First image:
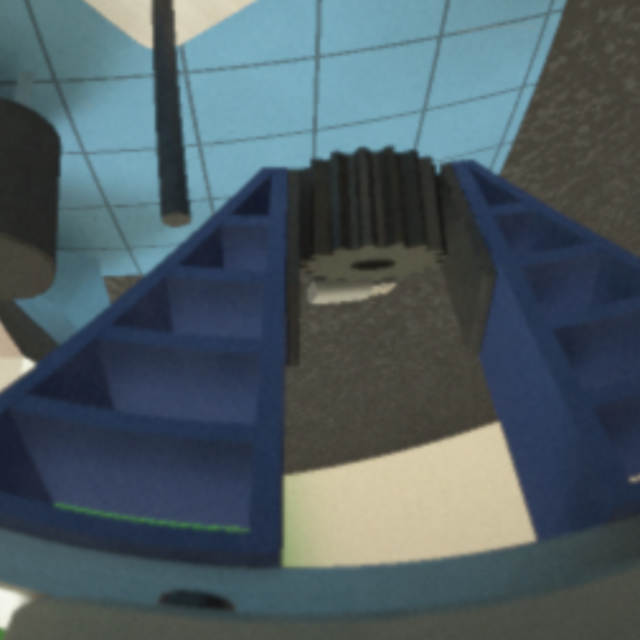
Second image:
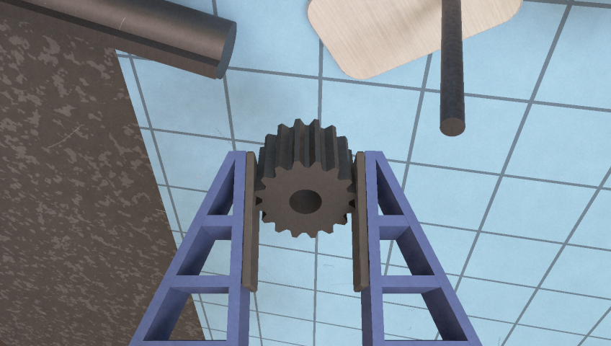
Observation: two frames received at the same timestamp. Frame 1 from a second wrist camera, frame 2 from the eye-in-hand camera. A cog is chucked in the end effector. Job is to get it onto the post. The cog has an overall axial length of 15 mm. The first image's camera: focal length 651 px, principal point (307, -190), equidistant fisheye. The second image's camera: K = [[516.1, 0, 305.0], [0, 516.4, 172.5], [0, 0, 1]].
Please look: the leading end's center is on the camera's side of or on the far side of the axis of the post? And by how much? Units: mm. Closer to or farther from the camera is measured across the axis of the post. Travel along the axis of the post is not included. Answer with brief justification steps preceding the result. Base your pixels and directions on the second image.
The second image: leading end at (305, 157), post at (452, 127)
The first image: leading end at (367, 173), post at (176, 220)
Let g be the gap along the axis, d the offset away from the second image's camera, and s the offset to the right in the second image
s ≈ -29.9 mm
In the second image it looks 5.7 mm out along the axis: 0.65 g + 0.74 d + 0.16 s = 5.7
In the first image it looks -4.5 mm out along the axis: 0.89 g - 0.46 d + 0.04 s = -4.5
Solving: g = 2.5 mm, d = 12.0 mm
So: Far side, 12.0 mm
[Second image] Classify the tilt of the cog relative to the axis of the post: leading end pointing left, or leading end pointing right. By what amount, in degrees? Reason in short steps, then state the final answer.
Leading end at (305, 157)
10 mm back along its center line: (305, 186)
If it were straight, that would be at (296, 190)
The difference has a component of 8.7 px right
At about 4.72 px/mm, that's 8.7 / 4.72 = 1.8 mm
Its rear end leans asin(1.8 / 10) = 10° that way, so its leading end points left
So: Left, 10°
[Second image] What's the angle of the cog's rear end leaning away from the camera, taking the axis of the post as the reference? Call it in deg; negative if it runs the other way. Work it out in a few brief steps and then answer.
Leading end at (305, 157)
10 mm back along its center line: (305, 186)
If it were straight, that would be at (296, 190)
The difference has a component of 4.5 px towards the camera
At about 3.17 px/mm, that's 4.5 / 3.17 = 1.4 mm
Its rear end leans asin(1.4 / 10) = 8° that way, so its leading end points away from the camera
So: -8
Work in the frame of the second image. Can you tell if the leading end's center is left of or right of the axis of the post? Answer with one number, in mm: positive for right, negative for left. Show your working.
Leading end at (305, 157), post at (452, 127)
Gap along the axis ≈ 2.6 mm
Pushed straight on, it lands at (307, 149)
Its miss has a component of 139.8 px left
Scale that way ≈ 4.67 px/mm
Offset = 139.8 / 4.67 = 29.9 mm
So: -29.9
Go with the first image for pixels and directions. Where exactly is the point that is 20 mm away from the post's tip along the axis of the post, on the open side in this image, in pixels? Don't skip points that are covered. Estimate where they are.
(188, 331)
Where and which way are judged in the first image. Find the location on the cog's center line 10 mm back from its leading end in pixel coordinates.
(371, 234)
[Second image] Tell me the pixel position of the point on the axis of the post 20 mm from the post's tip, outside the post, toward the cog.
(453, 200)
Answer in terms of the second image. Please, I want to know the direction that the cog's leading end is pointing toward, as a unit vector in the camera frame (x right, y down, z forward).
[0.00, -0.62, 0.78]
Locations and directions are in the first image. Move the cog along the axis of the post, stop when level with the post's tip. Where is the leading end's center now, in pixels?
(363, 160)
